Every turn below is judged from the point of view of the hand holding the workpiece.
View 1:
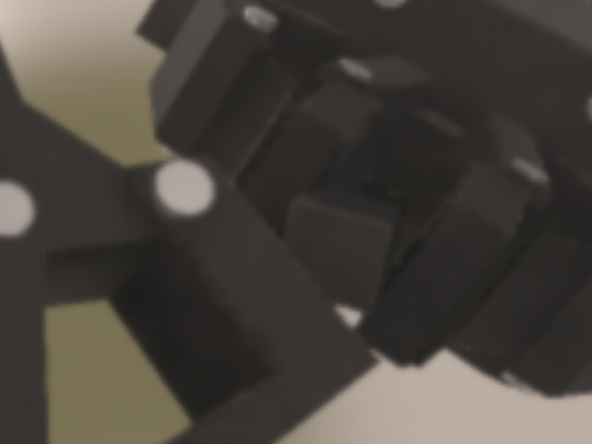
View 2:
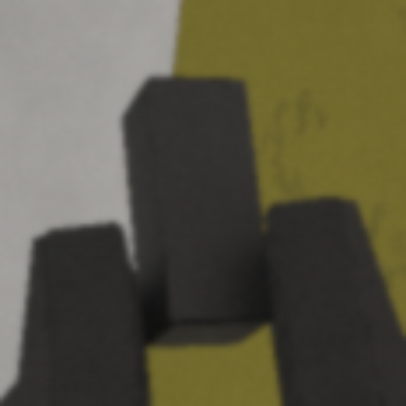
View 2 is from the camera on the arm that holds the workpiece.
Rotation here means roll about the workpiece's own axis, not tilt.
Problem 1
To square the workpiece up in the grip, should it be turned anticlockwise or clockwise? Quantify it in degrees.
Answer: 20° anticlockwise
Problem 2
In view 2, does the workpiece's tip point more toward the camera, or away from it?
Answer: away
